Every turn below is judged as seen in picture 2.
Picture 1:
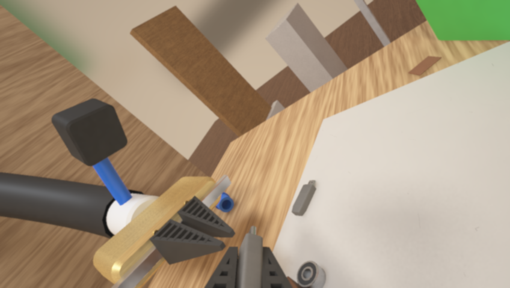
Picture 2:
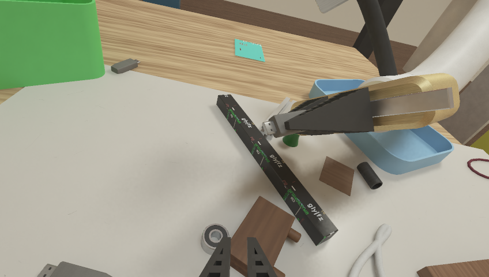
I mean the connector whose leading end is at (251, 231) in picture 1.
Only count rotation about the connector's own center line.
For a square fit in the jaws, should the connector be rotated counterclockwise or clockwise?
Clockwise
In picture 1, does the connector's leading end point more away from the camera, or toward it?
Away
